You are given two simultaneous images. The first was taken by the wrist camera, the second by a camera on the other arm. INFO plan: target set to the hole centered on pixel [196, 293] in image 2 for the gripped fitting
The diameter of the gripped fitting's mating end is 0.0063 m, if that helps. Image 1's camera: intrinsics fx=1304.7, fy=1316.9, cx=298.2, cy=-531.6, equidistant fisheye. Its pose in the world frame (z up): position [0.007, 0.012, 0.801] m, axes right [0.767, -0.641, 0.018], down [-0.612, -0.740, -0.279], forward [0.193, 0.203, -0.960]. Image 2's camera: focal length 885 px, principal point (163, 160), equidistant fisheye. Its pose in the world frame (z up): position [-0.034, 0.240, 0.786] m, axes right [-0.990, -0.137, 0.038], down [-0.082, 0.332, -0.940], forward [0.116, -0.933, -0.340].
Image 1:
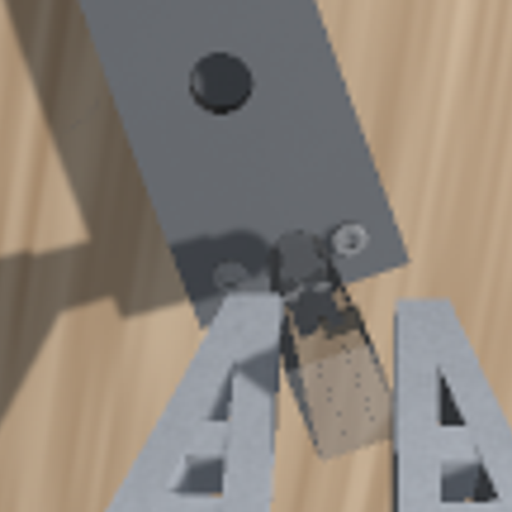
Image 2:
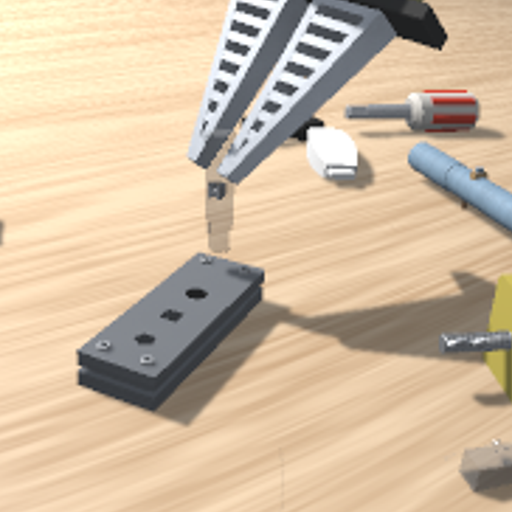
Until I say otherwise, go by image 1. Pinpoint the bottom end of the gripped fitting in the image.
(298, 256)
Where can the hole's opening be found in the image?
(220, 83)
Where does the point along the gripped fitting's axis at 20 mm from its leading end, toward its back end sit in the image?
(318, 319)
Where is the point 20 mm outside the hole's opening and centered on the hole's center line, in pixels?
(212, 120)
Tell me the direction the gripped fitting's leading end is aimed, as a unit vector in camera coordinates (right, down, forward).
[-0.09, 0.28, 0.96]
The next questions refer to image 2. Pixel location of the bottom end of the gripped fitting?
(219, 249)
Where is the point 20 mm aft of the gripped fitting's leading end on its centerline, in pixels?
(219, 192)
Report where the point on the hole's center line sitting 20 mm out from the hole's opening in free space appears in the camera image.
(199, 236)
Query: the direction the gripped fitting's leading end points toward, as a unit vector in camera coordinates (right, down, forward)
[0.01, 0.96, 0.28]
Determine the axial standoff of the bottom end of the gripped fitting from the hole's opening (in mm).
6.8
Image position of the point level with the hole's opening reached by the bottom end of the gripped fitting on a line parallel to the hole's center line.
(218, 267)
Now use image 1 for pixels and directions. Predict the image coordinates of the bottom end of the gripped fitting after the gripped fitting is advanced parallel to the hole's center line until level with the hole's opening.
(297, 238)
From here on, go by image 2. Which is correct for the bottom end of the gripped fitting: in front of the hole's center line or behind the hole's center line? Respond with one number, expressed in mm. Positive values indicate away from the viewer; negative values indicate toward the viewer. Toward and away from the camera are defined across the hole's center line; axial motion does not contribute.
19.3
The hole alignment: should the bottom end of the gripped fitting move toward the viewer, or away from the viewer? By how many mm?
19.3 mm toward
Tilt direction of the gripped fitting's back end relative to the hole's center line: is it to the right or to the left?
Left
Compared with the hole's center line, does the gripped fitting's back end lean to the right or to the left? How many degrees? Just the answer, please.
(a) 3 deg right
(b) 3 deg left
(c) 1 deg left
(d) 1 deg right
b
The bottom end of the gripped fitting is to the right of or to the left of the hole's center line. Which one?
Right
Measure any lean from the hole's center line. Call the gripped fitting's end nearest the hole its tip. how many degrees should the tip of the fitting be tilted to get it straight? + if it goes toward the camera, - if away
-3°
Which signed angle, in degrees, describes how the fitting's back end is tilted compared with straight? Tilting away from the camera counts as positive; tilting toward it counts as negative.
+3°
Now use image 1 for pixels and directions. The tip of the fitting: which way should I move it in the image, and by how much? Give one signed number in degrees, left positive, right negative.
-4°
